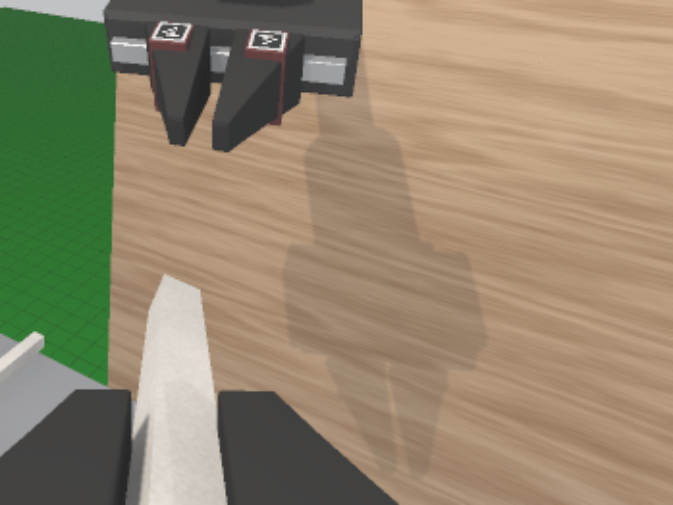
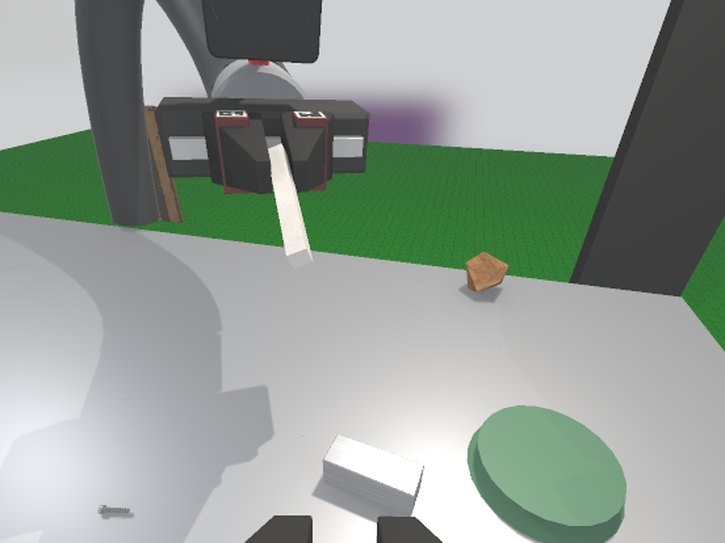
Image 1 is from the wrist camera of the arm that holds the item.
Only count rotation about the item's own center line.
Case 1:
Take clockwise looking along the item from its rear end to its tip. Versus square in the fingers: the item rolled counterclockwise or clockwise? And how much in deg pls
clockwise, 22°
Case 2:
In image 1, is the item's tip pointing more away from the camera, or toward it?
away
